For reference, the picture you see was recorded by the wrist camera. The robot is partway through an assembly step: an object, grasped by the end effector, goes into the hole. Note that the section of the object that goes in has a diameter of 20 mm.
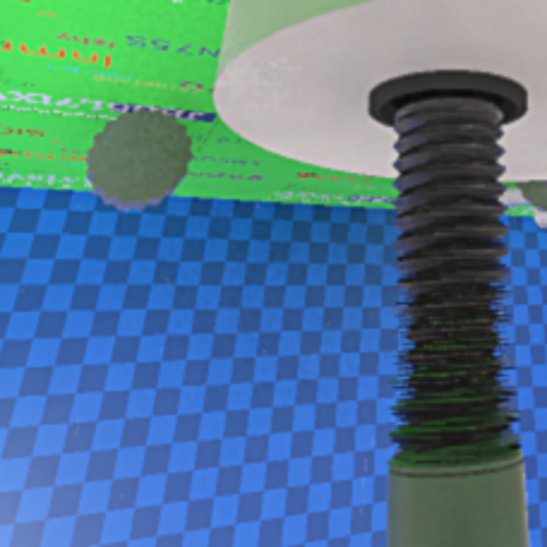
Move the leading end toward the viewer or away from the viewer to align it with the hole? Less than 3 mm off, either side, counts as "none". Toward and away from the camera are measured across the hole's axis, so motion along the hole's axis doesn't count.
none
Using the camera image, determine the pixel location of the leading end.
(448, 113)
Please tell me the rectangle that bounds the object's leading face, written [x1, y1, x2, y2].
[398, 96, 497, 127]
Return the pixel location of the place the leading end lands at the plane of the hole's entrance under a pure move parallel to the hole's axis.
(448, 111)
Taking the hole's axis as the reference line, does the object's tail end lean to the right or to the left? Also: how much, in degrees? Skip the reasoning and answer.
right, 1°
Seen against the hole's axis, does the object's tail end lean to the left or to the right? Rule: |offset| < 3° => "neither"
neither
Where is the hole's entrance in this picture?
(448, 111)
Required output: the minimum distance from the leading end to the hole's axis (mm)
0.1 mm
